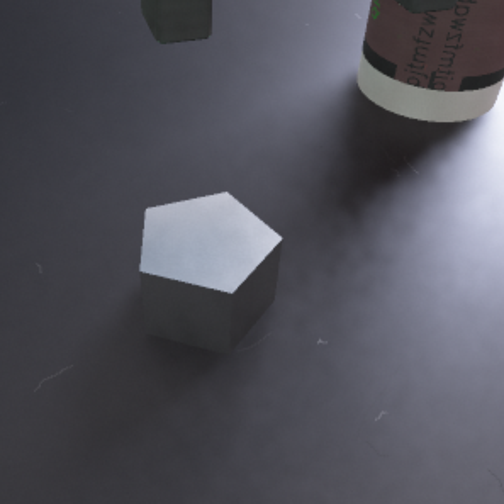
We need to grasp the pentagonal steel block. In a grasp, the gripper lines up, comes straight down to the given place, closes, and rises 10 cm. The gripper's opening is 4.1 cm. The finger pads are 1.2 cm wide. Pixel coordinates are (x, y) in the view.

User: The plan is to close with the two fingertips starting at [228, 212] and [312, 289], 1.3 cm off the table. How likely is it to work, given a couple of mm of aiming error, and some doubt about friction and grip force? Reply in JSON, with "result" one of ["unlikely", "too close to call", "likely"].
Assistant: {"result": "too close to call"}
